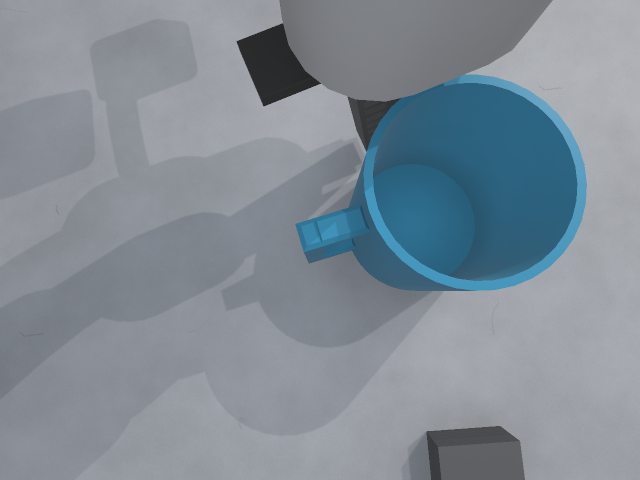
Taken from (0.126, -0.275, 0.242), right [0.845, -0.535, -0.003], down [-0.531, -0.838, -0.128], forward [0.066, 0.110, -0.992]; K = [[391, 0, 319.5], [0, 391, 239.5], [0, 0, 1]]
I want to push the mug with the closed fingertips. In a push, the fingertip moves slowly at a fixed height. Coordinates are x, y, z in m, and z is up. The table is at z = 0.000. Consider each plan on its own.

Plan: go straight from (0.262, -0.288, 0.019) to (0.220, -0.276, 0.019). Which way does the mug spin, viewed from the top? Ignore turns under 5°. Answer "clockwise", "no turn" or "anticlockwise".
no turn

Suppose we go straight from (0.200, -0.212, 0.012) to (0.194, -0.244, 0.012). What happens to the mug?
It slides along with almost no turn.

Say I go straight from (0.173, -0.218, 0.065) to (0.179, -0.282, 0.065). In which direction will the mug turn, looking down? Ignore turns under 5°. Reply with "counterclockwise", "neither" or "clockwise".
counterclockwise

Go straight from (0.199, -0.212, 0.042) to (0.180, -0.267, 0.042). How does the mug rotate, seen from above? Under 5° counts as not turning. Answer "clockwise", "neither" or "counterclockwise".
counterclockwise

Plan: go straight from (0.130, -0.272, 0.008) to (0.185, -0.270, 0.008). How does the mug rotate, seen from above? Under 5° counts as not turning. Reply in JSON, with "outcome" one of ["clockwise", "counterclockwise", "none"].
{"outcome": "none"}
